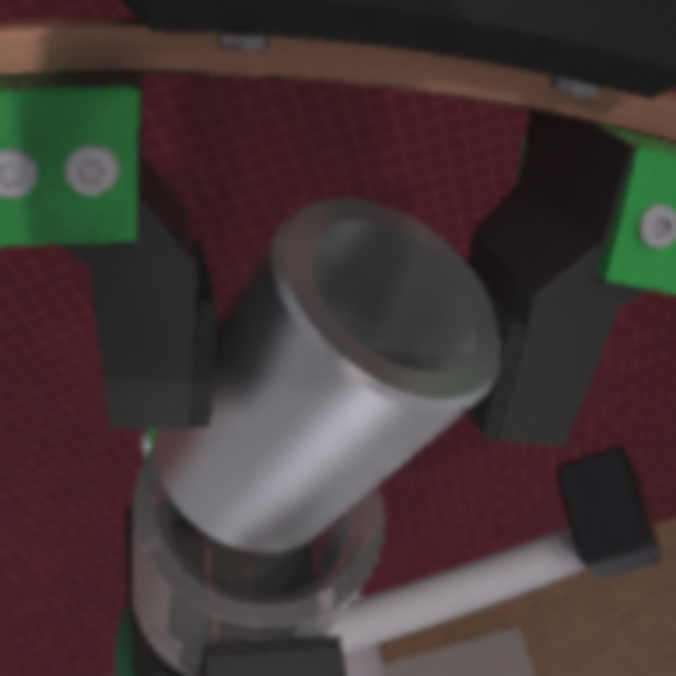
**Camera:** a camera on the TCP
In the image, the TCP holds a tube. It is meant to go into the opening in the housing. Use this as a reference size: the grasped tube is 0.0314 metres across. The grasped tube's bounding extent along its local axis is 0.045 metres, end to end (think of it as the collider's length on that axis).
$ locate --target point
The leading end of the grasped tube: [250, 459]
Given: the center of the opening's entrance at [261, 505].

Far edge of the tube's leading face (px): [270, 385]
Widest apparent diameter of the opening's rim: 187 px
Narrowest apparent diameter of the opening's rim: 165 px
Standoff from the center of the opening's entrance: 14 mm
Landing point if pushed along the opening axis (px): [240, 497]
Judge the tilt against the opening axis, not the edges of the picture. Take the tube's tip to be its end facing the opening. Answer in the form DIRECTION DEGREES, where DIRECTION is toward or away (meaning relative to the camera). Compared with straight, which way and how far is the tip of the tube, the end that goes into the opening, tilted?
toward 5
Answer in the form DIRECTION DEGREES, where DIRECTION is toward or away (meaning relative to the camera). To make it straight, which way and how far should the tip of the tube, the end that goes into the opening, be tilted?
away 5
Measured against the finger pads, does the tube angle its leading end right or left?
Left
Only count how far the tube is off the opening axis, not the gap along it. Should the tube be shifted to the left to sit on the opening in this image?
No
